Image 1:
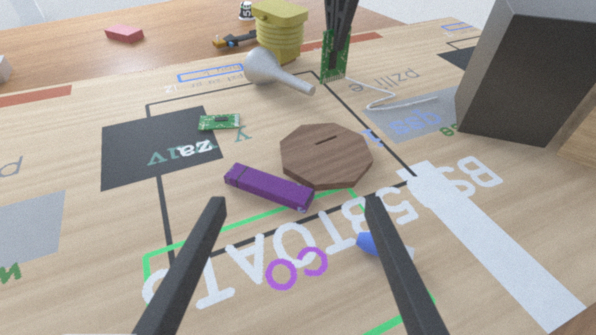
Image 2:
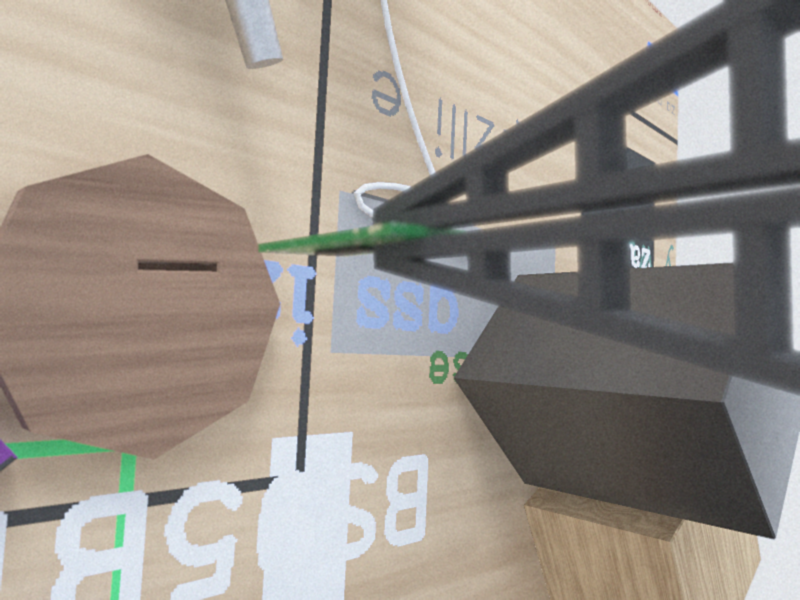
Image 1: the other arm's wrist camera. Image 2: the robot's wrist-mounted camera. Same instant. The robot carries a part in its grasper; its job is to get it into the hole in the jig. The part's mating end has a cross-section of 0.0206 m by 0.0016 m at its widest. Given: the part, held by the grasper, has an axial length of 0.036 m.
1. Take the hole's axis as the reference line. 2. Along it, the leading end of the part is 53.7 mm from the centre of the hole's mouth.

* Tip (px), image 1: [332, 80]
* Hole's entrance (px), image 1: [326, 140]
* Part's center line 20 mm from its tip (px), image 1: [335, 53]
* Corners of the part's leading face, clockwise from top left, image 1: [319, 83], [343, 76], [345, 77], [320, 84]
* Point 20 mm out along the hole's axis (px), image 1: [328, 120]
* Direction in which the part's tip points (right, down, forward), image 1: [-0.01, 0.71, 0.70]
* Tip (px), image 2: [303, 250]
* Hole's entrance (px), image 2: [180, 266]
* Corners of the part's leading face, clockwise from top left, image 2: [257, 243], [344, 248], [344, 256], [258, 252]
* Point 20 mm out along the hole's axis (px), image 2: [218, 261]
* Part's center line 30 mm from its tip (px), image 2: [413, 236]
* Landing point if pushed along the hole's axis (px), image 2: [180, 266]
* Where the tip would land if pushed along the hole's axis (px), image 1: [326, 140]
